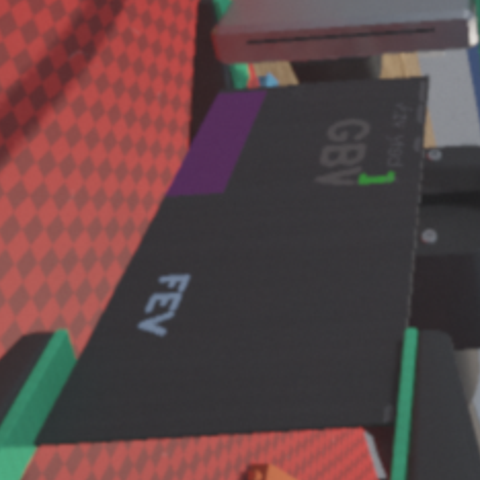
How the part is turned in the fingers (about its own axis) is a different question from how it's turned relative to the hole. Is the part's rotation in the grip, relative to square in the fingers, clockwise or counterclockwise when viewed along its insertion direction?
Counterclockwise
